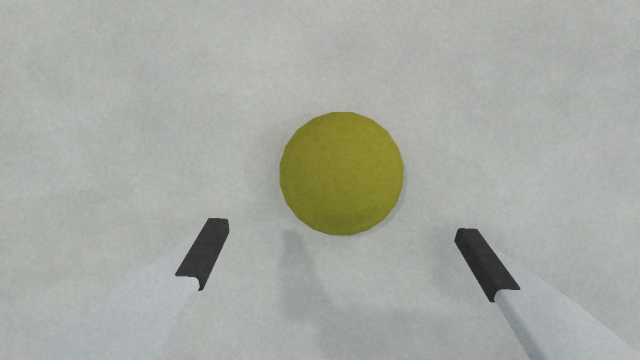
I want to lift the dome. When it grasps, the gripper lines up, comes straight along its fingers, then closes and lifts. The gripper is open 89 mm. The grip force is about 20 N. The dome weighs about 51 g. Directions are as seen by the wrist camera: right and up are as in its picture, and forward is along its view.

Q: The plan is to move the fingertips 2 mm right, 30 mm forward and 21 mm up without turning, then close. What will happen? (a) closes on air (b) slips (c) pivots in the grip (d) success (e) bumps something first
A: b

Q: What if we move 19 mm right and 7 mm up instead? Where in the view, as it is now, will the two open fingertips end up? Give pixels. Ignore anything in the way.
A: (276, 206) and (502, 215)

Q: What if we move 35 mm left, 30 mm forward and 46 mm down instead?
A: (177, 310) and (357, 317)

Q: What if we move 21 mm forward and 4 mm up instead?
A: (242, 210) and (435, 218)

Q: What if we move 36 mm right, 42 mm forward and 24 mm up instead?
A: (321, 167) and (488, 174)

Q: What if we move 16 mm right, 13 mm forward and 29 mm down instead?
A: (275, 288) and (479, 296)

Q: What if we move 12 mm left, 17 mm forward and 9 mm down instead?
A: (213, 239) and (412, 247)

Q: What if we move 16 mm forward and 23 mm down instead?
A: (240, 270) and (438, 278)
